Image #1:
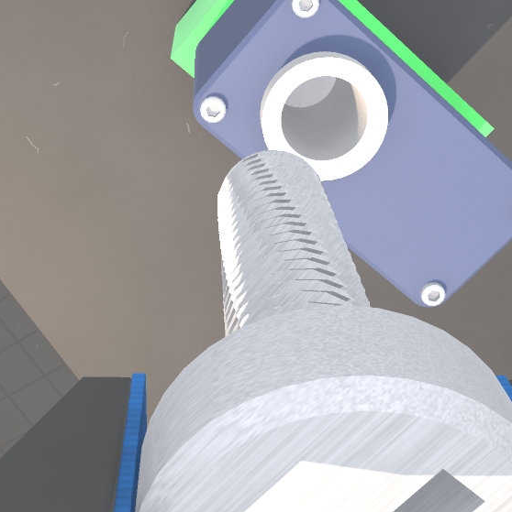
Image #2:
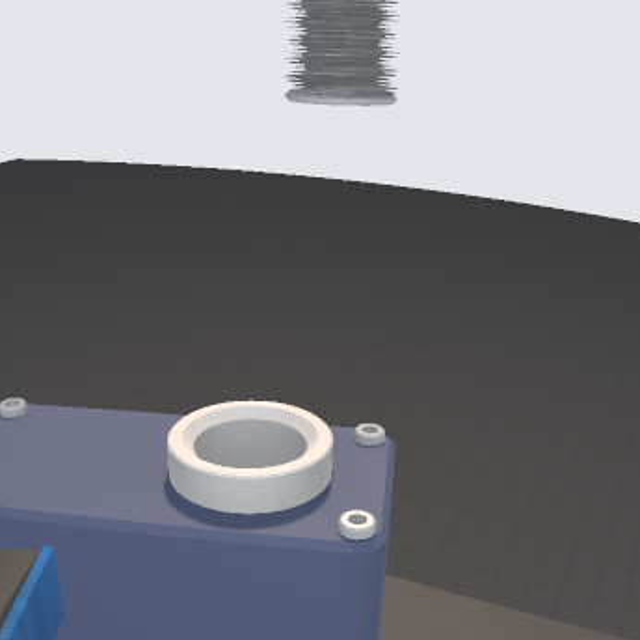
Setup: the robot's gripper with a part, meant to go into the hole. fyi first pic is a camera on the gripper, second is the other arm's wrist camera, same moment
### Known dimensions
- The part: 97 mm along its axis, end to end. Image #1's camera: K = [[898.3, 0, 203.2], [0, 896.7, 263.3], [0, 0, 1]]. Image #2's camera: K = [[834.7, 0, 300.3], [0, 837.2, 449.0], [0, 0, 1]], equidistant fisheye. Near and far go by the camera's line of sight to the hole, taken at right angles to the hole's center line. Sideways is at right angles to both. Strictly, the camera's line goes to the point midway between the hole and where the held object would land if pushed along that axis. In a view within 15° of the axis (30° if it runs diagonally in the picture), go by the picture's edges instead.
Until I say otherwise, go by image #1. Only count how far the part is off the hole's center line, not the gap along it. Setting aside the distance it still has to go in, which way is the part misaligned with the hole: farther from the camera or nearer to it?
Nearer
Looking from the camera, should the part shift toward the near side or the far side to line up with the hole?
Far side
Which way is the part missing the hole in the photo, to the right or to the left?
It's missing it to the left.
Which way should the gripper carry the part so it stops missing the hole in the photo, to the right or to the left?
It should carry it to the right.
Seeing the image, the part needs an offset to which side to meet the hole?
The right
